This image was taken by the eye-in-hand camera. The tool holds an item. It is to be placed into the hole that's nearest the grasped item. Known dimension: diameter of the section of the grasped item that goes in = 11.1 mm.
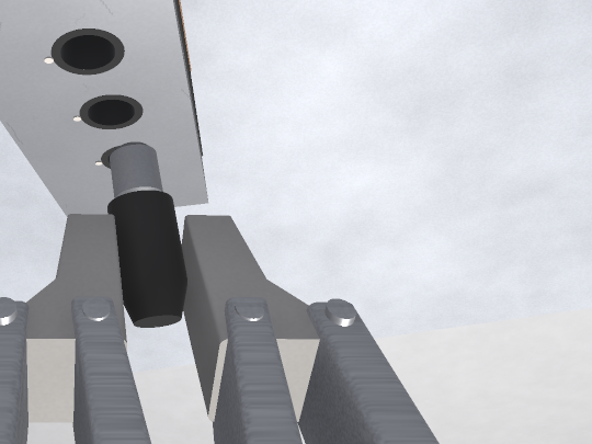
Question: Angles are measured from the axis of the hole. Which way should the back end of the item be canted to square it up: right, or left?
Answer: It should be canted left.
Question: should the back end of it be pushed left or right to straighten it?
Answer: left
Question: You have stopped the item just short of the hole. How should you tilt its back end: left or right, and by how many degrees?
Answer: Left, 4°
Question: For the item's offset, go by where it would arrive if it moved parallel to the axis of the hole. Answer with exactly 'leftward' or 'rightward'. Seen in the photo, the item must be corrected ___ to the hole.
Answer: leftward
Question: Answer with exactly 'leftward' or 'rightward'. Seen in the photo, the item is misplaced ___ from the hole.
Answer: rightward
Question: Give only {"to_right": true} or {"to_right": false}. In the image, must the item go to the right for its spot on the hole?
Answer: {"to_right": false}
